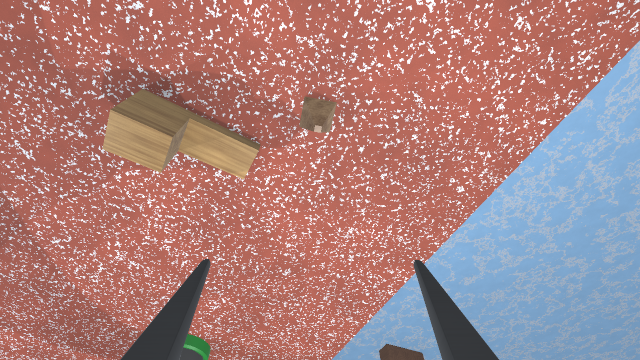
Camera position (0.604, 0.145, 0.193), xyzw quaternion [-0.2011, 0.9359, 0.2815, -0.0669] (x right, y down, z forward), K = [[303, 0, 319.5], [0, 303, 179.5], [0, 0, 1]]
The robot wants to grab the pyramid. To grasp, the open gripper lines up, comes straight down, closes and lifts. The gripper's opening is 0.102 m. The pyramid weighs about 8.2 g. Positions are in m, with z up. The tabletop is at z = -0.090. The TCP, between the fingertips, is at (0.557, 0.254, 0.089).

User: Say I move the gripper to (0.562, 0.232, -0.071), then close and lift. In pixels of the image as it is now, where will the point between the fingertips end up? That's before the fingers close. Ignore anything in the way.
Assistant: (319, 106)

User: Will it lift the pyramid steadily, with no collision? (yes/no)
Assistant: no

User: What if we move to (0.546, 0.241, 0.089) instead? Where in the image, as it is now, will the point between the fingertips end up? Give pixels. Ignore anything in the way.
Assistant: (344, 252)

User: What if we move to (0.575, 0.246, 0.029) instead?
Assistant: (293, 173)
